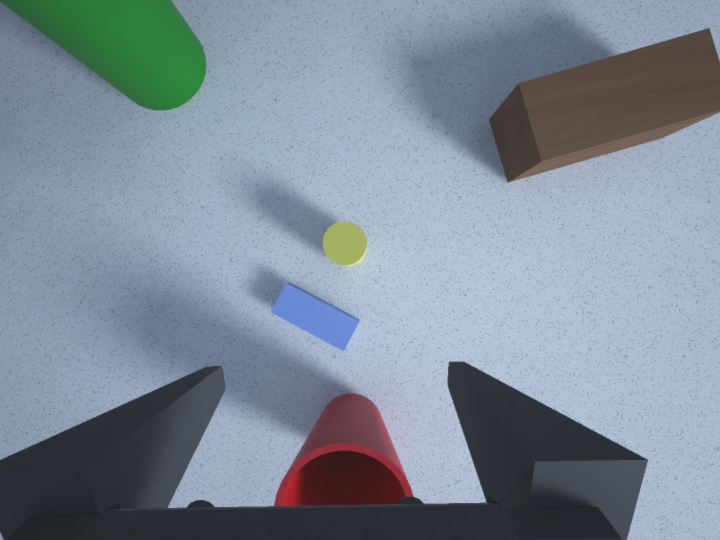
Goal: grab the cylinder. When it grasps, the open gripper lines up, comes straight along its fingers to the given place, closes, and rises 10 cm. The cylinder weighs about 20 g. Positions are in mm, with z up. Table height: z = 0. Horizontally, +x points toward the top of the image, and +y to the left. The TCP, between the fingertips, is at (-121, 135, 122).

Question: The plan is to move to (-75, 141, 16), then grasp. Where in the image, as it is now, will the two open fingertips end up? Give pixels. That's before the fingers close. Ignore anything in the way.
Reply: (284, 260) and (395, 257)

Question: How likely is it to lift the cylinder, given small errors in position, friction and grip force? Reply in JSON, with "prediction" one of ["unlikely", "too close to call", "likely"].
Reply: {"prediction": "too close to call"}
